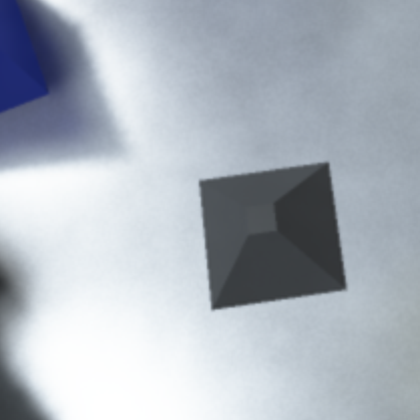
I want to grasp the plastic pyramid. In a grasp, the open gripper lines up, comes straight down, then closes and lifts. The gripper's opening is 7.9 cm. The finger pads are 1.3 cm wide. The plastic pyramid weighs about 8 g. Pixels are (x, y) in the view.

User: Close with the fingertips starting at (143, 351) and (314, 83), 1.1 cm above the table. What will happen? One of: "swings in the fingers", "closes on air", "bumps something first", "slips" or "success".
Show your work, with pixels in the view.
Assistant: Way in: clear.
The fingers overlap it by 0.7 cm from their tips.
They meet a corner or a slope.
That's too steep for friction to hold.
Answer: slips
